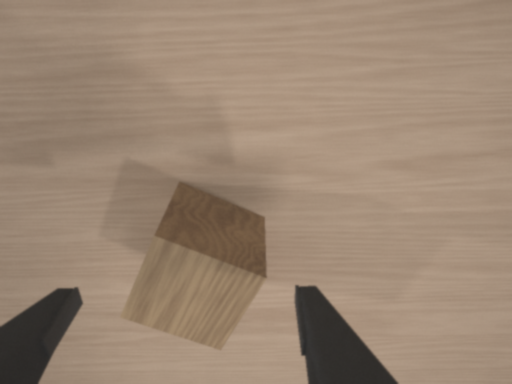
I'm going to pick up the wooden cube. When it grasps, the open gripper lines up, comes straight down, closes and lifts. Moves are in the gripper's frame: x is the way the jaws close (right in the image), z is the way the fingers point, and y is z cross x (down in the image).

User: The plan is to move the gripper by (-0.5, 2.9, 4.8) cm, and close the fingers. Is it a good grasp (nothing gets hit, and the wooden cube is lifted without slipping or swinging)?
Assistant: Yes

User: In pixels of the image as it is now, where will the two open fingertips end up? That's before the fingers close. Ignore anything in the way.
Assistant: (121, 273) and (276, 272)

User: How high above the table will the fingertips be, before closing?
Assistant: 4.0 cm

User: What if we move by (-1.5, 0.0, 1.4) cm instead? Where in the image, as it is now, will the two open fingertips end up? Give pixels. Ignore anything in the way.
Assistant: (61, 273) and (257, 271)

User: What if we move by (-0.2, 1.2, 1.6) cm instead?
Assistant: (97, 288) and (285, 287)
